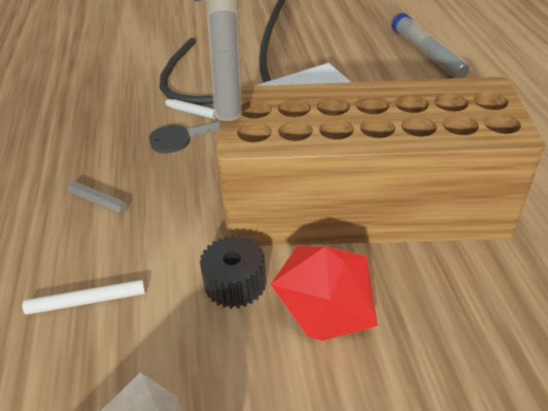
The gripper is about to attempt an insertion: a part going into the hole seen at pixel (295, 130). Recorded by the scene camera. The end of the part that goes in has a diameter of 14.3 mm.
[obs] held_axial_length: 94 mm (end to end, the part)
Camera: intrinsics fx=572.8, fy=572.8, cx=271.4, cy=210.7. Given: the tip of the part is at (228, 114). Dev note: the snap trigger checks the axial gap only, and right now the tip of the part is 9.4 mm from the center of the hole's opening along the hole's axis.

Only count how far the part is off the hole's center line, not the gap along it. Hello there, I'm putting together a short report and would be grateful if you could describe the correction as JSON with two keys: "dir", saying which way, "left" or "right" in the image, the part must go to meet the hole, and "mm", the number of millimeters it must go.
{"dir": "right", "mm": 34.0}
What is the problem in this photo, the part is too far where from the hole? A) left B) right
A
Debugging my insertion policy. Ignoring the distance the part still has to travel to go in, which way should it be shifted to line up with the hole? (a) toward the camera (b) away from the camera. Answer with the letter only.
a
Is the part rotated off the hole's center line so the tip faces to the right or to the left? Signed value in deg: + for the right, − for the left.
-3
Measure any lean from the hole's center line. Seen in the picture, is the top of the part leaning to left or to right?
right
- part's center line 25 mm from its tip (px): (225, 70)
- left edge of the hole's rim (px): (278, 131)
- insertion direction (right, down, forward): [0.04, 0.72, 0.69]
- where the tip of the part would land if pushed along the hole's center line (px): (230, 129)
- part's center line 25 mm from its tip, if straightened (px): (223, 70)
